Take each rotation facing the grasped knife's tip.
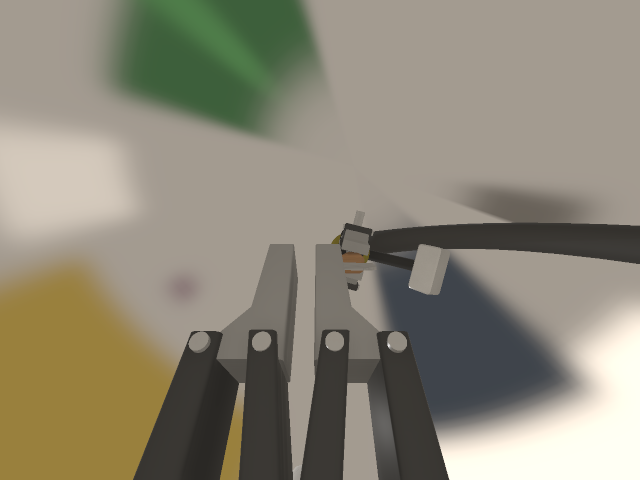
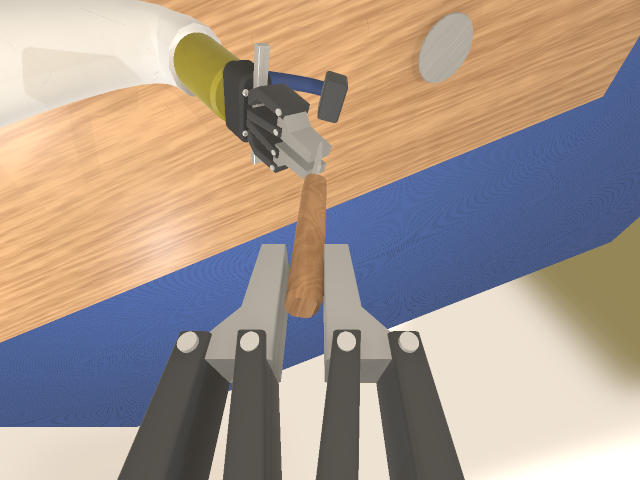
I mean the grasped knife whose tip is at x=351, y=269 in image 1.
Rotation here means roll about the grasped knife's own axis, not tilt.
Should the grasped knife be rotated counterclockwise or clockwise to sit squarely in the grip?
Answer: clockwise
